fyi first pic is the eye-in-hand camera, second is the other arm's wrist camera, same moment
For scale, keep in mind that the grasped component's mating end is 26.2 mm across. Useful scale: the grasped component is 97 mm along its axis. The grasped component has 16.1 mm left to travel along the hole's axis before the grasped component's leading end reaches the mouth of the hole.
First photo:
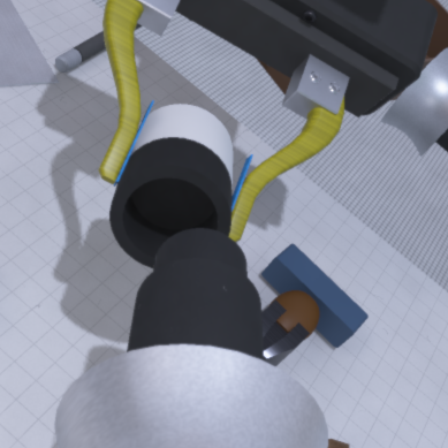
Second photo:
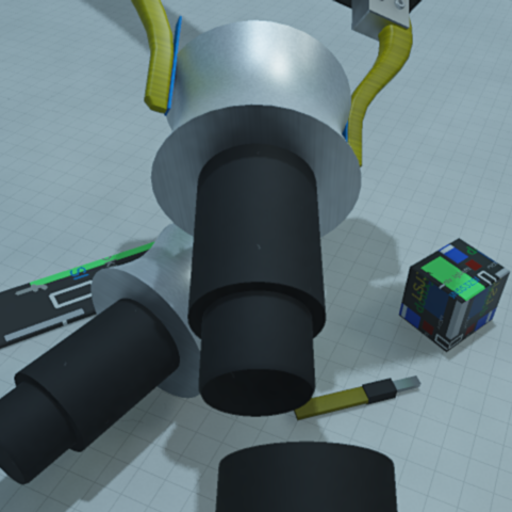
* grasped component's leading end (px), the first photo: (200, 264)
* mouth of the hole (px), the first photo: (170, 221)
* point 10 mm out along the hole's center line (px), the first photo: (167, 238)
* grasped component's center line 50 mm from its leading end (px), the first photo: (192, 398)
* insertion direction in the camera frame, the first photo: [0.08, -0.57, 0.82]
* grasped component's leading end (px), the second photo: (257, 394)
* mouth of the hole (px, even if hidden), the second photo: (306, 468)
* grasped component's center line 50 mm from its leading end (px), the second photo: (257, 222)
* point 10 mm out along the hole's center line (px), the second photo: (306, 422)
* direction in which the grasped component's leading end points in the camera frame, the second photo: [0.04, 0.82, -0.56]
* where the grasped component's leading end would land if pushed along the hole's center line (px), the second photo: (254, 467)
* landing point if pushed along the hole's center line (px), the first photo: (203, 234)

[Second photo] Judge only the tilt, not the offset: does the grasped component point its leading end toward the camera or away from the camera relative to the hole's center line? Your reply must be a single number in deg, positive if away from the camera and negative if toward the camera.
-3

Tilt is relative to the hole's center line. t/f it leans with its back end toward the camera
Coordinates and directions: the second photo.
false

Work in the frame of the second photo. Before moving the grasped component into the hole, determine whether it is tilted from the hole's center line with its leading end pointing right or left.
right

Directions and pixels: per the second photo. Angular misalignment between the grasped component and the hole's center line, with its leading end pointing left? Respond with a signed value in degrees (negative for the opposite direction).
-2

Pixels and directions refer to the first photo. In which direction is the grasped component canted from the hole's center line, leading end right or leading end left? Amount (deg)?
left, 1 degree

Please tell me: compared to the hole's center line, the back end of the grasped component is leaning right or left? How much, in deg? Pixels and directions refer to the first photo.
right, 1 degree

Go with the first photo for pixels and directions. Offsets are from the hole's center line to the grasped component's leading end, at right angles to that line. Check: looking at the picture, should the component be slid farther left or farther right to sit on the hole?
Farther left

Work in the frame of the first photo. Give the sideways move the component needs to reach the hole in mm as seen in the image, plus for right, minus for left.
-10 mm
